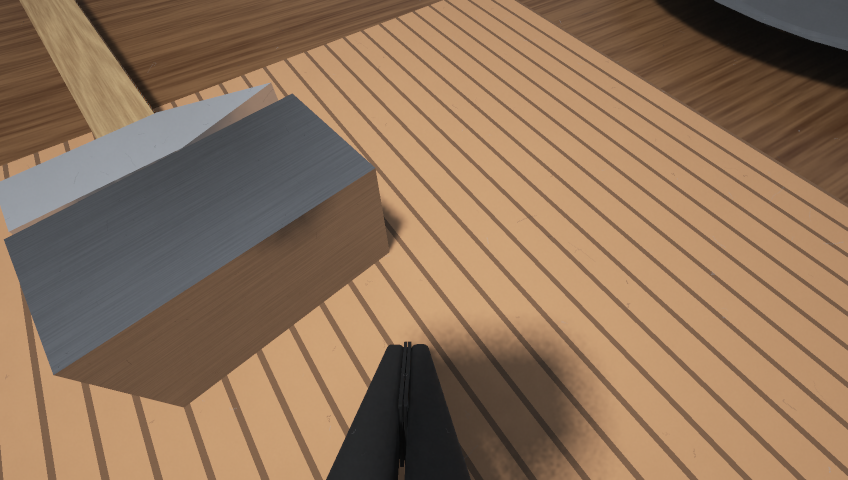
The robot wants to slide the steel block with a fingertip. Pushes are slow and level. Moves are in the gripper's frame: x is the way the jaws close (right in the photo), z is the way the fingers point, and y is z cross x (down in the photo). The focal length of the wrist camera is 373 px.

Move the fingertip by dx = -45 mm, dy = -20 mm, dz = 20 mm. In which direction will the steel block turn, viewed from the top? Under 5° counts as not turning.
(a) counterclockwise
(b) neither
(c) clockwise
b
